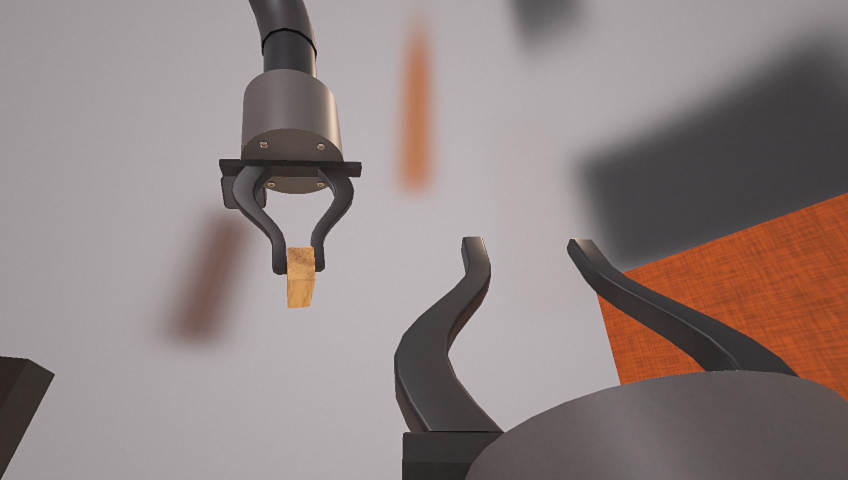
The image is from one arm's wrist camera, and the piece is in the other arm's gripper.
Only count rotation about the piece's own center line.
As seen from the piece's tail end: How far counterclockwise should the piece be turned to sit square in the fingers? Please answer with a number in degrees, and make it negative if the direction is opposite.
-5
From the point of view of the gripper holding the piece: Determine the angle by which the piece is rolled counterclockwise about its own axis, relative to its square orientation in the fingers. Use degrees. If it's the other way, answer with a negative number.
5
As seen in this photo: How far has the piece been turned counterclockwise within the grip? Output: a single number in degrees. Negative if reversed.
-5
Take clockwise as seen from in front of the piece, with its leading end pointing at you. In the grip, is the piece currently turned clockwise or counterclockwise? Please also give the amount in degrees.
clockwise, 5 deg
